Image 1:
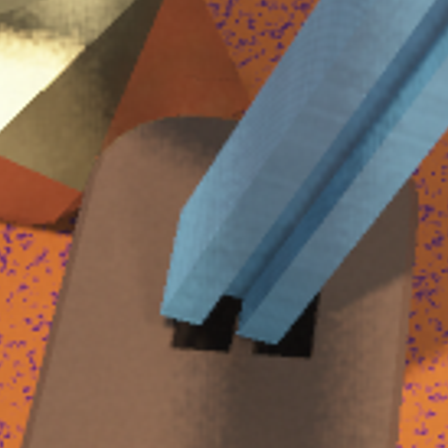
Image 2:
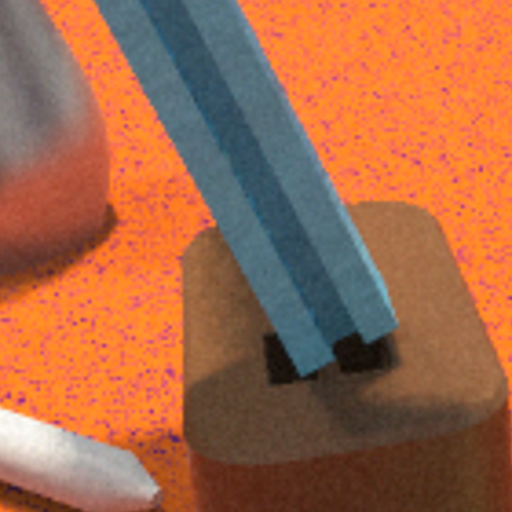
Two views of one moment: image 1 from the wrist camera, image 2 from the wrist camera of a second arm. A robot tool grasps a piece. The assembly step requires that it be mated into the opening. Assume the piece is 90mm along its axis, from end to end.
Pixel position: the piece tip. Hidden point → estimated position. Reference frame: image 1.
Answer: (228, 277)

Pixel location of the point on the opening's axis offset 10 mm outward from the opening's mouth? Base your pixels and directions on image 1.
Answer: (251, 240)

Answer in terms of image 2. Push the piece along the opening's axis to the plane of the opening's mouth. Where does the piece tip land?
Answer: (346, 346)

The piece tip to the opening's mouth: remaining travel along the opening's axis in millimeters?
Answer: 2.3 mm

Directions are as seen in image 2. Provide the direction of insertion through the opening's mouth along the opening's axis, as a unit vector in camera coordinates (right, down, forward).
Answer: [0.05, 0.96, 0.27]

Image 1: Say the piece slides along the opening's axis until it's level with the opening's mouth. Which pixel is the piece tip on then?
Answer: (228, 289)

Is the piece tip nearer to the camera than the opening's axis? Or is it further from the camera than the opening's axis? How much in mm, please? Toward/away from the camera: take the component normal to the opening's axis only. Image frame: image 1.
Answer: 0.5 mm further

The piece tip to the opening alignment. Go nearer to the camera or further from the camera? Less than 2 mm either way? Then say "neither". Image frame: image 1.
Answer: neither

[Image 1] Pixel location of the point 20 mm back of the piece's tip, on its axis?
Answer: (298, 179)

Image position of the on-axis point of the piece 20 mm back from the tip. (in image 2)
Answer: (270, 190)

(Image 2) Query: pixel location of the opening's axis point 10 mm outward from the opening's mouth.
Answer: (318, 272)

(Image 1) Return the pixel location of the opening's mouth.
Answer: (250, 292)

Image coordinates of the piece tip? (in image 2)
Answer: (344, 328)

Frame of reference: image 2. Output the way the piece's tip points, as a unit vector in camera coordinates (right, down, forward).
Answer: [0.38, 0.86, 0.34]

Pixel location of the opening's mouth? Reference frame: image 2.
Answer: (326, 349)
